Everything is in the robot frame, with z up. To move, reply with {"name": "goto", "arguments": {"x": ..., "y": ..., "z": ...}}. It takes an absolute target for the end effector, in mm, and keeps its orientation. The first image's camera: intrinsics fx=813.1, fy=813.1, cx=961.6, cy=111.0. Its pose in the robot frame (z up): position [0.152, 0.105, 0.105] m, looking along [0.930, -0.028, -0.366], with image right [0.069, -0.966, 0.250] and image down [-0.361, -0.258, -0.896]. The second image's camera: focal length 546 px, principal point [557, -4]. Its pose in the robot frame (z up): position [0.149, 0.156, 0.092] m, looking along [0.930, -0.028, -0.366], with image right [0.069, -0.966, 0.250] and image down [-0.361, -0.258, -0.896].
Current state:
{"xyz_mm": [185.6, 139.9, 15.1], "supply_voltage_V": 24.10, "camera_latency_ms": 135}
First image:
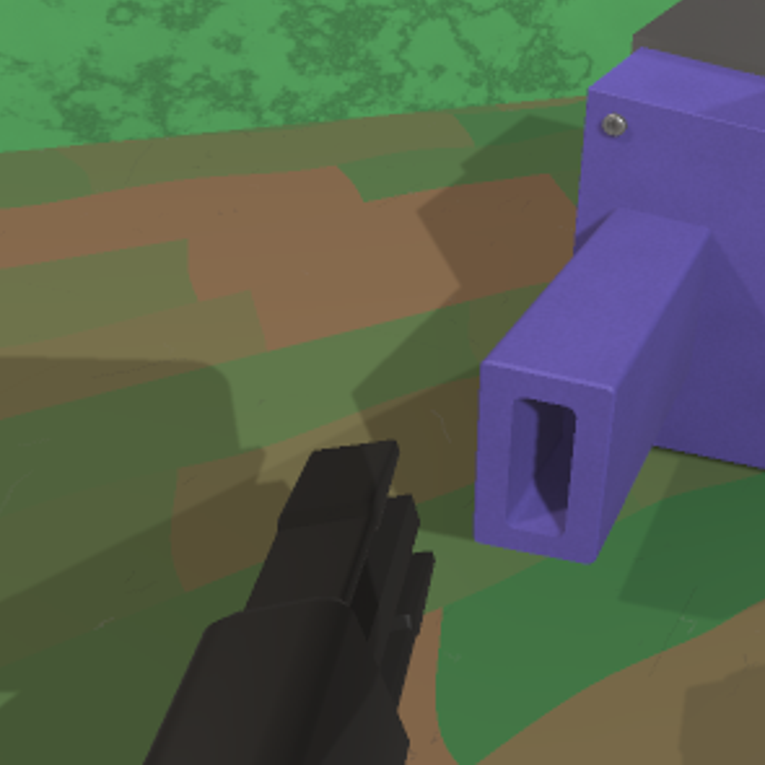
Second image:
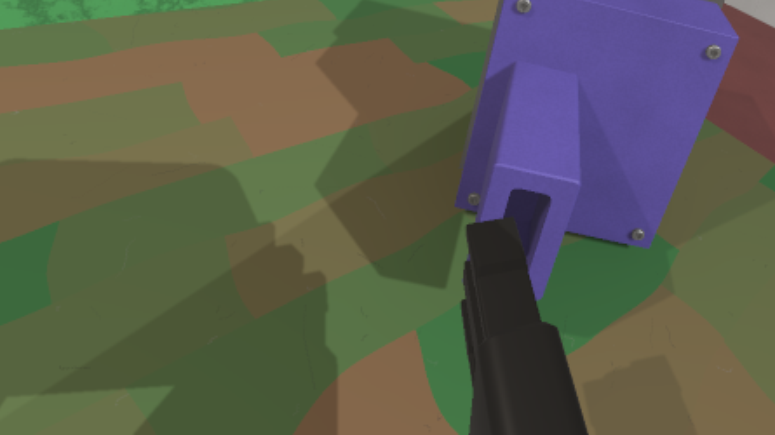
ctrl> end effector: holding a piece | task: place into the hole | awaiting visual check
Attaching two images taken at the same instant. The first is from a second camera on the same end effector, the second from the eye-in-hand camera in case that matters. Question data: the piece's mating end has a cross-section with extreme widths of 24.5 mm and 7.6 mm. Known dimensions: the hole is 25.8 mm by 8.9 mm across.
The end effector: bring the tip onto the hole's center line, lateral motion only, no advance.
{"name": "goto", "arguments": {"x": 186.0, "y": 132.7, "z": -1.4}}
